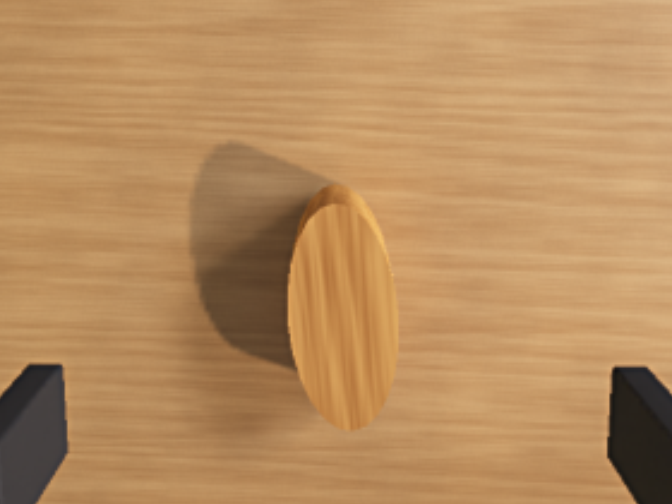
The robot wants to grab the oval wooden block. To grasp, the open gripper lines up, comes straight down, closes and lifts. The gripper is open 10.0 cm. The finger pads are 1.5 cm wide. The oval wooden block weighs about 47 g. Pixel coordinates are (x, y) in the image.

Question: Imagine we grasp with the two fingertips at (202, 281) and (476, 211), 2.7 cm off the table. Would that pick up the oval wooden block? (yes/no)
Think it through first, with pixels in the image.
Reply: Way in: clear.
The fingers overlap it by 0.4 cm from their tips.
Width at the pads: 3.5 cm
Once gripped, the pads press on it about 15° from head-on.
Weight: about 47 g
Center of mass: (342, 303), 2.5 cm horizontally from the middle of where it's gripped
The pads can hold that.
Answer: yes
